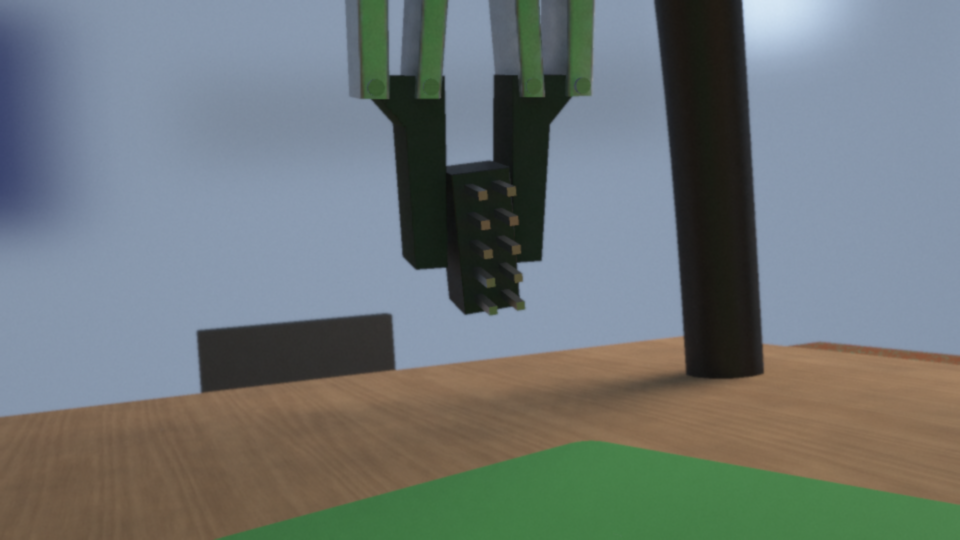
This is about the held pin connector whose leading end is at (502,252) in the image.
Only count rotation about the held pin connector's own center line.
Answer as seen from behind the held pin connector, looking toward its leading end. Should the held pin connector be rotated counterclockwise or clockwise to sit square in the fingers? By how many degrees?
counterclockwise, 5°
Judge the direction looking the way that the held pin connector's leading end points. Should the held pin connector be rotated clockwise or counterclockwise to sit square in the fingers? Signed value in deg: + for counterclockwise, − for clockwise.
5
